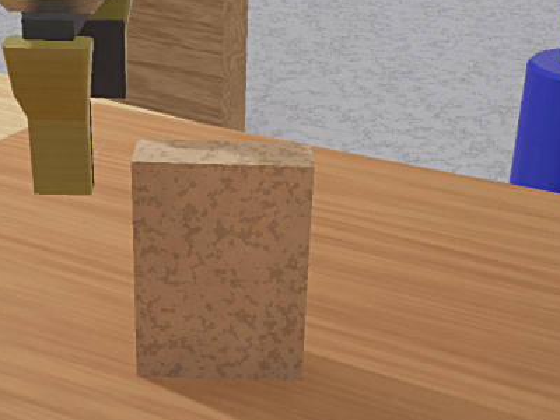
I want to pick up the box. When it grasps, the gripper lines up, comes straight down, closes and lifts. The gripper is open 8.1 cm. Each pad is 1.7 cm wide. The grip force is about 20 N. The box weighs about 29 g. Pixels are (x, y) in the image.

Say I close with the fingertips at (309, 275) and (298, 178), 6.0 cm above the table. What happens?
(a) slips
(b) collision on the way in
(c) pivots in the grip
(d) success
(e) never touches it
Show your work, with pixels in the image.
Way in: clear.
The fingers overlap it by 2.5 cm from their tips.
Width at the pads: 2.1 cm
Once gripped, the pads press on it head-on.
Weight: about 29 g
Center of mass: (221, 262), 2.8 cm horizontally from the middle of where it's gripped
The pads can hold that.
Answer: d
